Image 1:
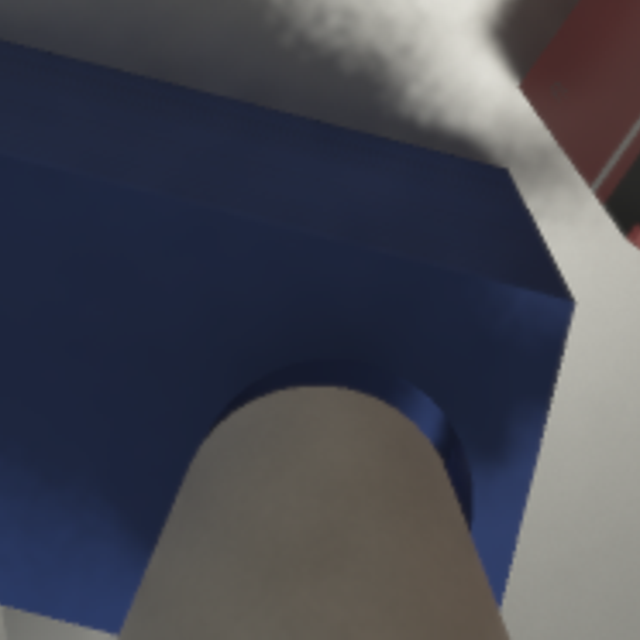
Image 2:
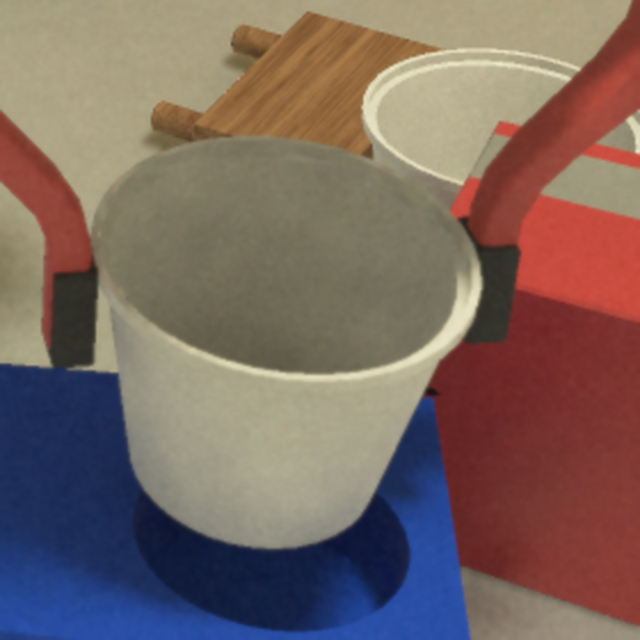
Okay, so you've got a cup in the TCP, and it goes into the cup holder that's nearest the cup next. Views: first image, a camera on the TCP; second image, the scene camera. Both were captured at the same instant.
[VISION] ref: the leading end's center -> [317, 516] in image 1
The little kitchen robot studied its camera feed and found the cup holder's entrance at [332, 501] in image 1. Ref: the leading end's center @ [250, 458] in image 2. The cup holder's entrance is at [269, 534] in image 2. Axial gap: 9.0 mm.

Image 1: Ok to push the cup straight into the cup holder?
No. Tilt the cup's back end 5° to the near side, pivoting on its leading end. Move the cup 1.8 mm right and 5.5 mm to the far side. Then slide it straight in.
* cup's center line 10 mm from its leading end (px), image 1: [315, 601]
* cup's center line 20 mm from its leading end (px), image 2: [266, 352]
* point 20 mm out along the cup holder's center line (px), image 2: [281, 422]
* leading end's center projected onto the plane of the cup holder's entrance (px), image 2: [245, 508]
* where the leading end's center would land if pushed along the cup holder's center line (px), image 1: [318, 458]
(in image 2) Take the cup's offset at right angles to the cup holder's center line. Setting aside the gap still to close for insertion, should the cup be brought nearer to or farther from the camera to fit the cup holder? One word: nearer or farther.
nearer
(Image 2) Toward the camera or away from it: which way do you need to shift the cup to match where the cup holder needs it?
Toward
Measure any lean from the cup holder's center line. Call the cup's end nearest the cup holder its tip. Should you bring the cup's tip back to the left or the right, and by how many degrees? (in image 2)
The right, 2°
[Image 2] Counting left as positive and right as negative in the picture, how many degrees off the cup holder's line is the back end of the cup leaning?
-2°
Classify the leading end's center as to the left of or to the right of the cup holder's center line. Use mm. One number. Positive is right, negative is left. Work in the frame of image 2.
-3.5
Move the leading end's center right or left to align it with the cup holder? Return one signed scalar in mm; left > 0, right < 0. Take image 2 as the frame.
-3.5
